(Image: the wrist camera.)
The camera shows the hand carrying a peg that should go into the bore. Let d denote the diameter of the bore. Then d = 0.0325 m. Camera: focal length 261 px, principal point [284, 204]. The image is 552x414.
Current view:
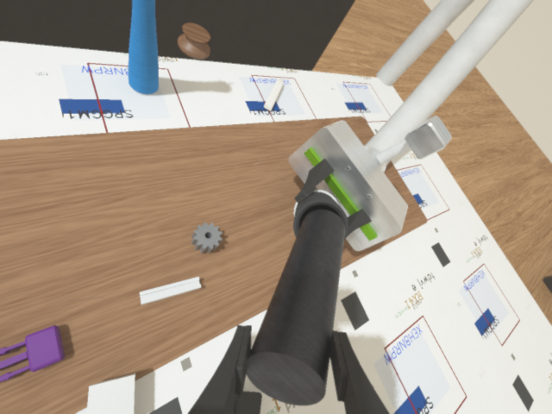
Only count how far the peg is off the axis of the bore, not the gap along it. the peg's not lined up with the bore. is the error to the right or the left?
to the right
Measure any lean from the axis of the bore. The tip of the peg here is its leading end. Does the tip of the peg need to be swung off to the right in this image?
No.
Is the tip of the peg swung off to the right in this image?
Yes.
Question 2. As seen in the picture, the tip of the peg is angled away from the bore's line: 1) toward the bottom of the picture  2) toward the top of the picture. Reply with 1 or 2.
2
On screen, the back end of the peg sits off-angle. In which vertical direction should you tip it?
Up
